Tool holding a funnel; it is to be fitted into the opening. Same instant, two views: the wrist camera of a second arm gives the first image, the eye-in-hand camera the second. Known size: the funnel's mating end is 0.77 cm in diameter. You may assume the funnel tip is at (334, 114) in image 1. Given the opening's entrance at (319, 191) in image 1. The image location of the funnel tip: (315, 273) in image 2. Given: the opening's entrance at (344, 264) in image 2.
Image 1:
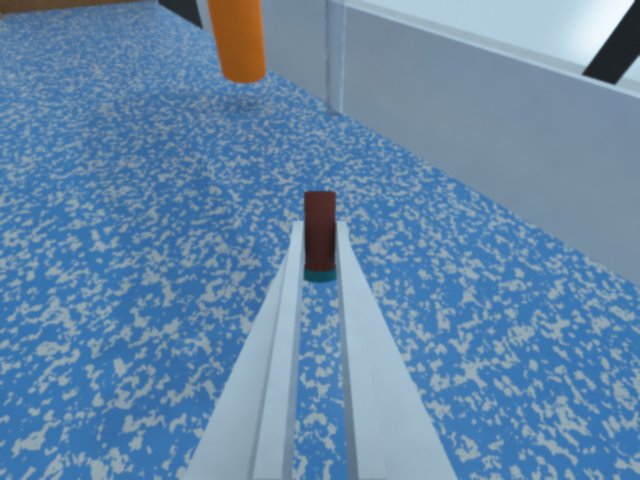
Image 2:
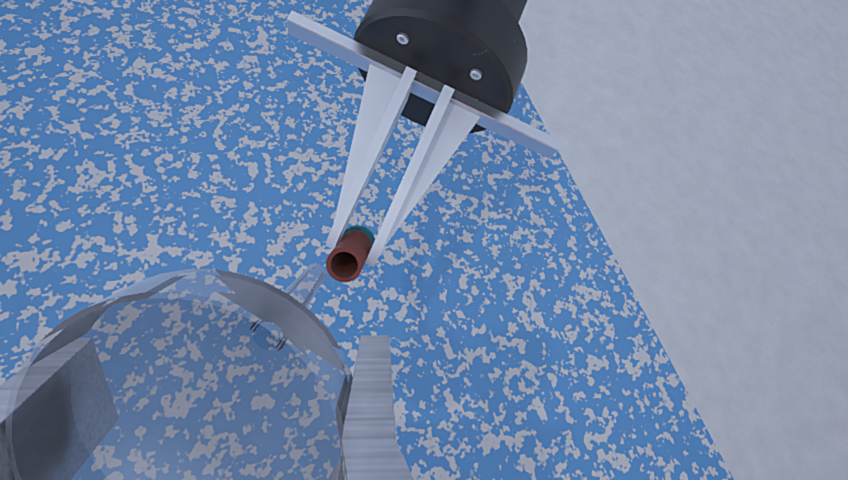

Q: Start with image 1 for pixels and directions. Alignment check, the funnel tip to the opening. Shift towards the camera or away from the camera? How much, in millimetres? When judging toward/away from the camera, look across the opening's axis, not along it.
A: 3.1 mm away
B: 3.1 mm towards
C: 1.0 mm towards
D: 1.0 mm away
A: A
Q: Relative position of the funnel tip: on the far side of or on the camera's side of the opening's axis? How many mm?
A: camera's side, 3.1 mm
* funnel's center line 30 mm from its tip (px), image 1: (335, 25)
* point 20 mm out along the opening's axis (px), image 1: (319, 141)
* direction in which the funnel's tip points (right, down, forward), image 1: [0.00, 0.98, 0.21]
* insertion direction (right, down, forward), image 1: [0.00, 0.98, 0.21]
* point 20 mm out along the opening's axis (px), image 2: (334, 281)
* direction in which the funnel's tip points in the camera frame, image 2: [-0.03, -0.19, 0.98]
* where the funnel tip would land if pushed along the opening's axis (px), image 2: (333, 250)
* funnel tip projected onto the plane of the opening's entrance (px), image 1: (333, 191)
